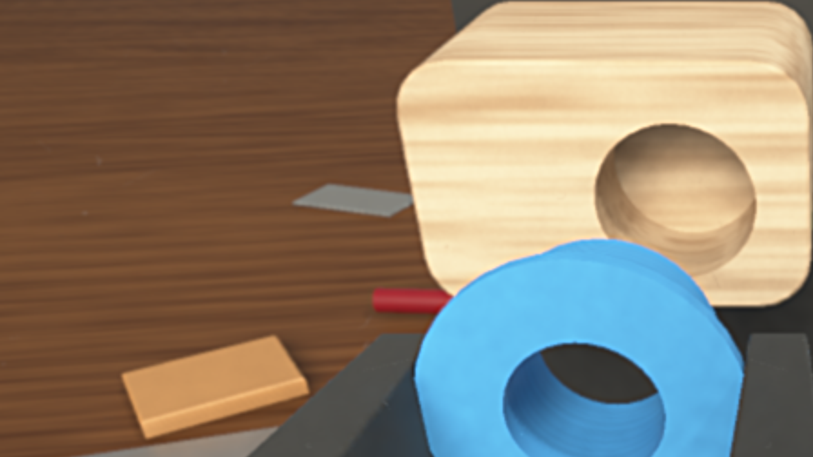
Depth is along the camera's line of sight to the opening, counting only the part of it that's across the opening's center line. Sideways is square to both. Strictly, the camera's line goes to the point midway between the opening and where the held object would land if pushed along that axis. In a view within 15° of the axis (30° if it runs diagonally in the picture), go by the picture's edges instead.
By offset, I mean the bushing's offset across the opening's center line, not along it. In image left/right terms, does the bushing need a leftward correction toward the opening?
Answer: No
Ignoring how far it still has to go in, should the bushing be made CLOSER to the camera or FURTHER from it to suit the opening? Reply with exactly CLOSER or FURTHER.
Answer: FURTHER
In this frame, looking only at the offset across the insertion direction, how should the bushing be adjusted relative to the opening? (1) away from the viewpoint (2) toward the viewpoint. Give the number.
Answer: 1
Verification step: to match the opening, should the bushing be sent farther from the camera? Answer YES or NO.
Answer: YES
